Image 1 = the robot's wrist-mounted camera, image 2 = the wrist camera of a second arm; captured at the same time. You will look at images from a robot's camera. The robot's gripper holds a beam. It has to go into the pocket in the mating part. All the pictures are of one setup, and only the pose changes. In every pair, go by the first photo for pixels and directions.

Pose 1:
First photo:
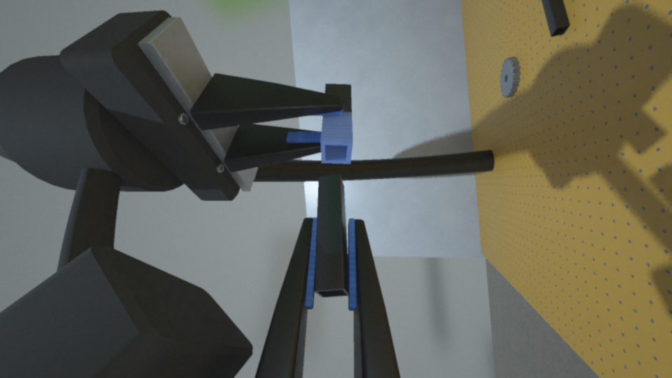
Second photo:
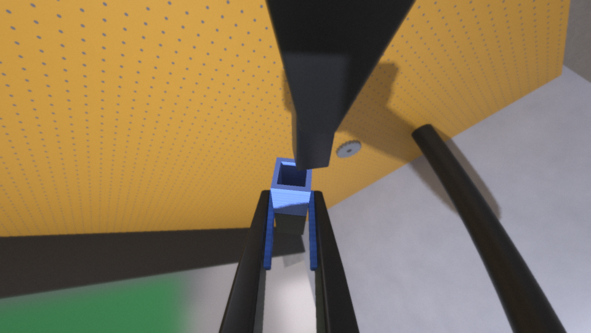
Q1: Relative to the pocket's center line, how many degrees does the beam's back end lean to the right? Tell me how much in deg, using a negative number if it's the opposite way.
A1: 2

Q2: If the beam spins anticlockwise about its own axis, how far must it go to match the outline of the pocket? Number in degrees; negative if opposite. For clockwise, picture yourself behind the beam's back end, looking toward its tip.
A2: -15

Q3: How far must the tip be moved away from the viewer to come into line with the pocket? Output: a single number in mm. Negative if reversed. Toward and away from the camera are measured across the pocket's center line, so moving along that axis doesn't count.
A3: -5
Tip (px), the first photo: (331, 182)

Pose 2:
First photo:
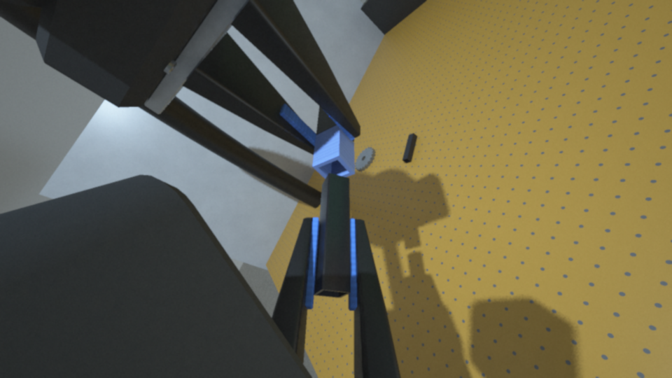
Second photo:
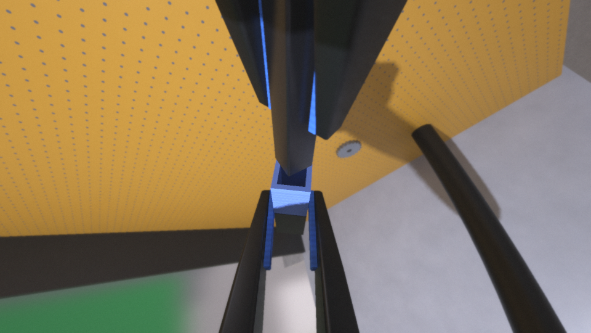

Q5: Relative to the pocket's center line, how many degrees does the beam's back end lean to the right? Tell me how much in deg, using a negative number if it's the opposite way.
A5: 0

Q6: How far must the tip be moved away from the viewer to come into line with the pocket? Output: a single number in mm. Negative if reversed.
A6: -1
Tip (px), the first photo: (335, 181)

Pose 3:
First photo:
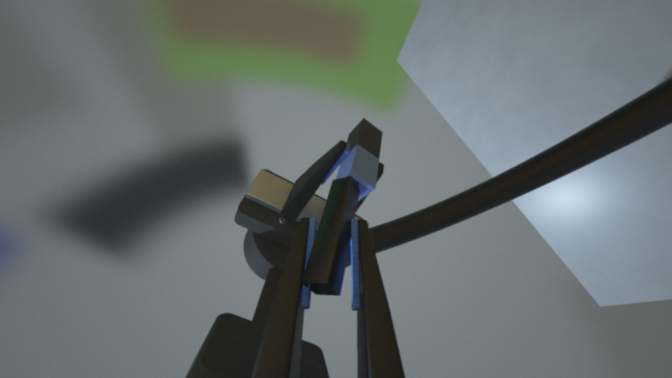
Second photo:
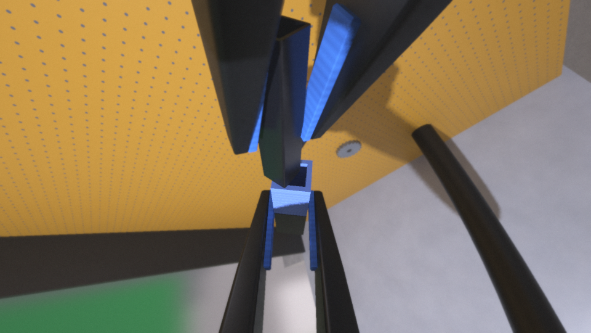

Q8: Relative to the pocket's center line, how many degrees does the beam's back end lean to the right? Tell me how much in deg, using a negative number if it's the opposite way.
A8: 0

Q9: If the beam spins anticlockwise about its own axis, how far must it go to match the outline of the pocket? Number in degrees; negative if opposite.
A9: 29

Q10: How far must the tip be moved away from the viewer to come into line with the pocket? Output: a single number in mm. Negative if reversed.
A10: 2
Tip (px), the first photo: (346, 185)

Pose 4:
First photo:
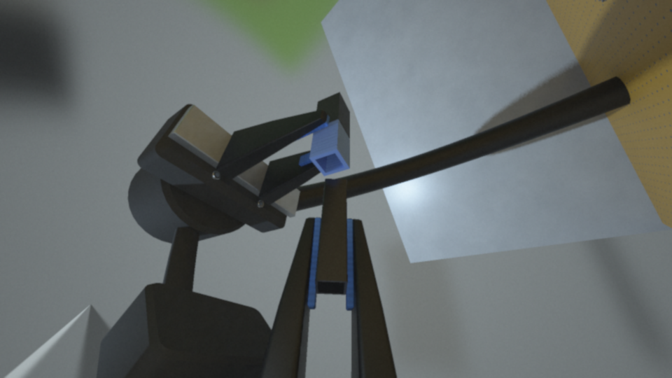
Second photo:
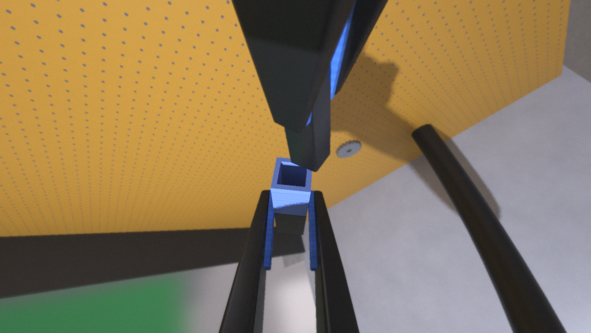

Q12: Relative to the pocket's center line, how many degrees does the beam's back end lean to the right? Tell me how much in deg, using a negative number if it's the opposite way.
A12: 0

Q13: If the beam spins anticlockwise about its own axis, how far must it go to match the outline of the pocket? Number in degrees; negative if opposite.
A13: 28

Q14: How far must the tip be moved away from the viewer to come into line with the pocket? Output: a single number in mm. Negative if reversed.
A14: -5
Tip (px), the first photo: (335, 186)

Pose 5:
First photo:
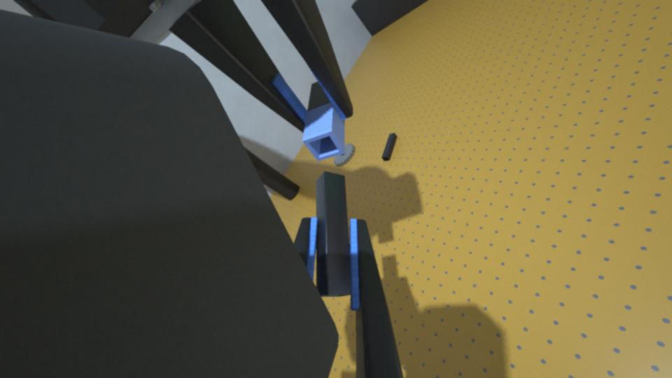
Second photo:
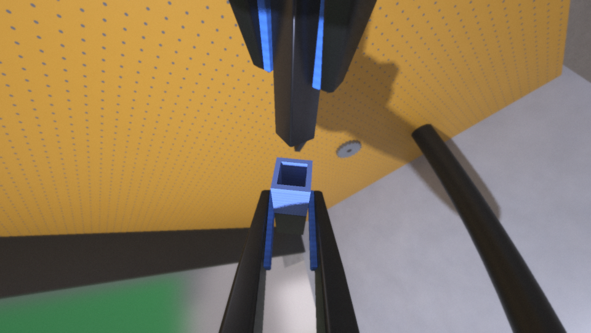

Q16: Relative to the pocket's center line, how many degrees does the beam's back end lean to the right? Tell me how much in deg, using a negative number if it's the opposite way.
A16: 4

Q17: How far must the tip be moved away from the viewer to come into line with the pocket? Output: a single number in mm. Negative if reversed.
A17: -6
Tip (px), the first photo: (330, 178)
